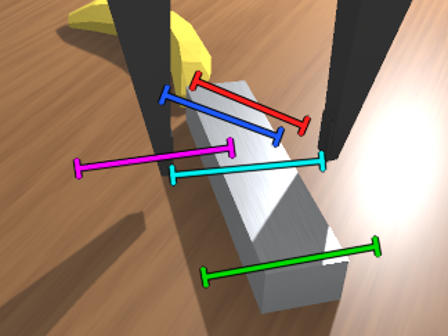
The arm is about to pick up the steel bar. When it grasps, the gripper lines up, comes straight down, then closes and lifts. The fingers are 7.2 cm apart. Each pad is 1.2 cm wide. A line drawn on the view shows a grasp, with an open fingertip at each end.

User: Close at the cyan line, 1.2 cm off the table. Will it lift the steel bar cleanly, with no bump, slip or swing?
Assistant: Yes
